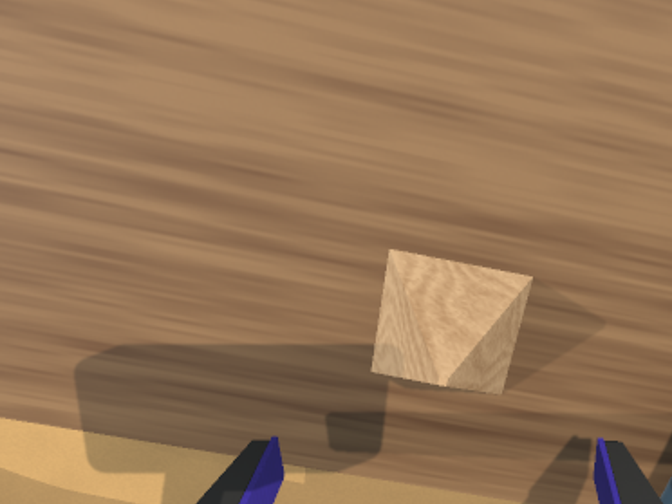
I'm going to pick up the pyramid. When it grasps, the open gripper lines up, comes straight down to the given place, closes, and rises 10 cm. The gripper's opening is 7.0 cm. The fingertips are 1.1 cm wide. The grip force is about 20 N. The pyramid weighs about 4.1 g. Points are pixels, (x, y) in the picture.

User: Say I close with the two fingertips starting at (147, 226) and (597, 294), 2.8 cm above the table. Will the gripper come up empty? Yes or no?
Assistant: Yes
